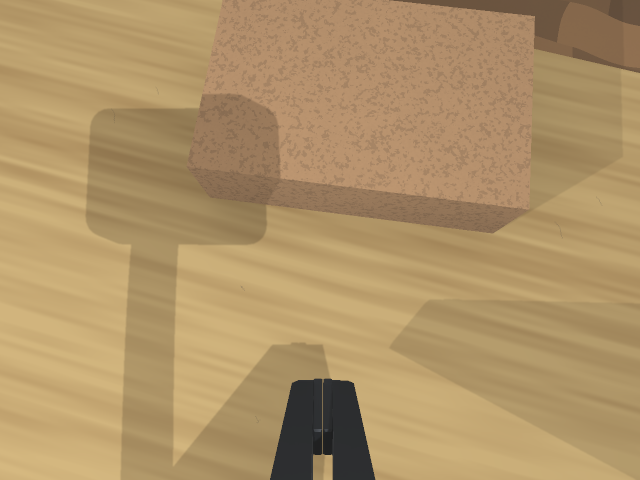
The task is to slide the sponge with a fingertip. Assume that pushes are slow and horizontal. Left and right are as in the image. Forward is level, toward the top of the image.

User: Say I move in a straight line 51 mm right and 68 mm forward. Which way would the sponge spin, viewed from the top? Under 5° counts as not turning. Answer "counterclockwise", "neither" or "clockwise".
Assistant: counterclockwise

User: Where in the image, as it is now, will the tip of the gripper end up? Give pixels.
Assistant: (489, 159)

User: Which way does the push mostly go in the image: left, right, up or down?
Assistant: up

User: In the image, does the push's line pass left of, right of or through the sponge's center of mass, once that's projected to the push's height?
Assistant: Right of it

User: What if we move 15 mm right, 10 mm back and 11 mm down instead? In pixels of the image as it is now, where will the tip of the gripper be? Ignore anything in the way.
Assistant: (373, 421)

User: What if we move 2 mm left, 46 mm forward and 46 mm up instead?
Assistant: (311, 170)

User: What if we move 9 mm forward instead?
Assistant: (322, 356)

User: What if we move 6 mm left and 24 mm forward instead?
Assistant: (302, 301)
